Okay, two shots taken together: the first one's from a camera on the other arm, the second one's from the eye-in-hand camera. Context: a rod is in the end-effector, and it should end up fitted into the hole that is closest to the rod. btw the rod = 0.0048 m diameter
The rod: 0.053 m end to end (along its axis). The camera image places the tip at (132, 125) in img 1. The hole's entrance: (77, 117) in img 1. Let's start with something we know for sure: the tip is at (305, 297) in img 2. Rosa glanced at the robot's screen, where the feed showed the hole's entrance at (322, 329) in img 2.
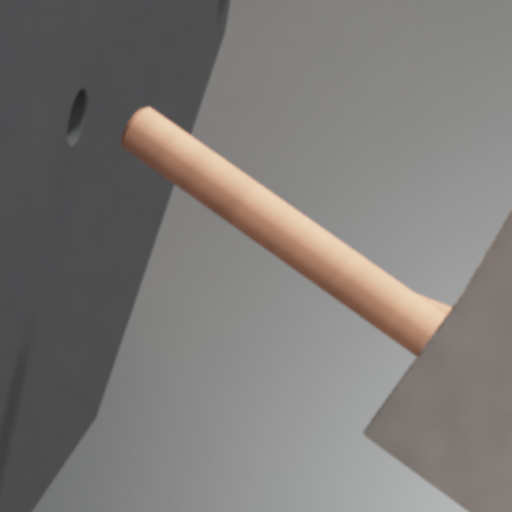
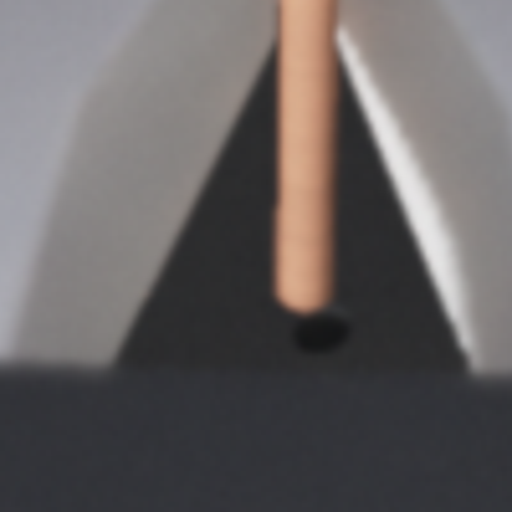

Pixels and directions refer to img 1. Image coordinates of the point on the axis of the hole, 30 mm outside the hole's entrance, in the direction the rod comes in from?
(369, 183)

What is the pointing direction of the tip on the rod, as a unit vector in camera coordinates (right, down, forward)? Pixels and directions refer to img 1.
[-0.78, -0.60, 0.19]

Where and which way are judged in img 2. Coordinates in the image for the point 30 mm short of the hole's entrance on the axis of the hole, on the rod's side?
(228, 117)

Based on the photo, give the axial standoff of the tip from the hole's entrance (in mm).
6 mm

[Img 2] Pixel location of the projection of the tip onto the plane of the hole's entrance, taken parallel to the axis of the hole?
(322, 334)

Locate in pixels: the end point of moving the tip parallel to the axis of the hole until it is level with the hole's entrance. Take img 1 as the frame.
(77, 112)

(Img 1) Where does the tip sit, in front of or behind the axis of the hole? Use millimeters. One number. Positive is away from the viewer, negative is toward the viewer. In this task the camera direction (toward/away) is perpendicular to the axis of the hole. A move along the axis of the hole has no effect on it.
0

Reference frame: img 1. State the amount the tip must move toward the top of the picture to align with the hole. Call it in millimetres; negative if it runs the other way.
0

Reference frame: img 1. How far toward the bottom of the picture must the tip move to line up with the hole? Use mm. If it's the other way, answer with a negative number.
0

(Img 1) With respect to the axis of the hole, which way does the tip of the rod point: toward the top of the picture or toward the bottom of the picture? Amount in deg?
up, 21°

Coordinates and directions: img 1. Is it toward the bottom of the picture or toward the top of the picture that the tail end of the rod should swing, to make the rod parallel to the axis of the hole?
up
